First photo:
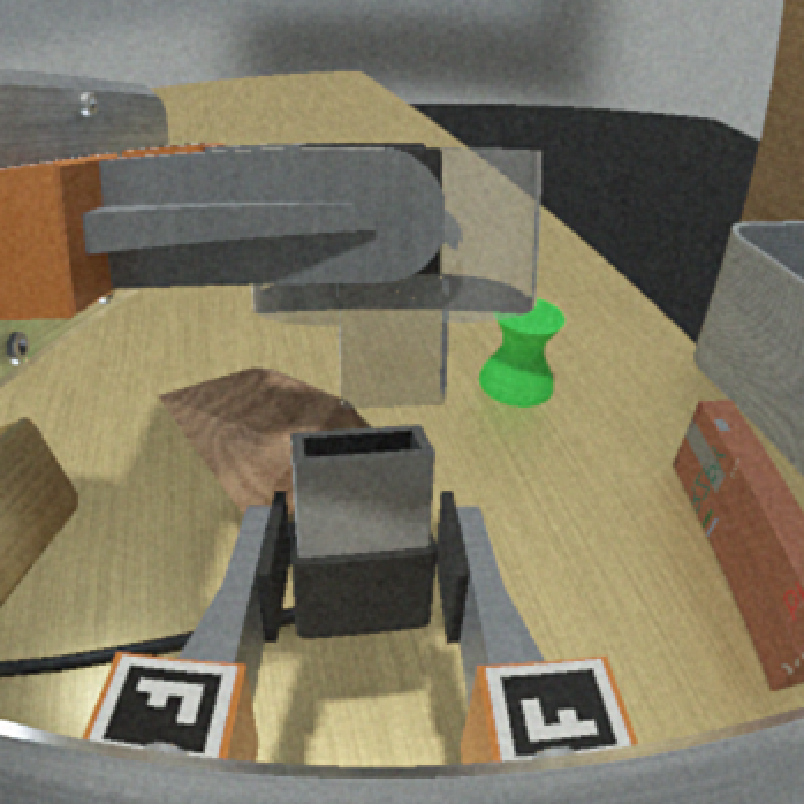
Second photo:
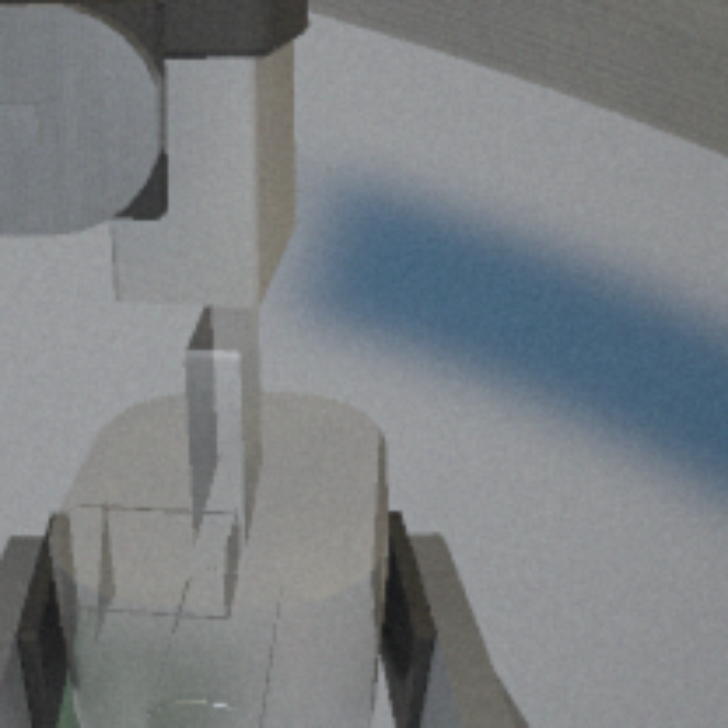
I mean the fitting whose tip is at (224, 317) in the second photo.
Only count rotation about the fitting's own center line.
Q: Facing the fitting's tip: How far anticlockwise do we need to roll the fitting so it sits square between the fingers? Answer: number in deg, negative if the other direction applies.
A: 8
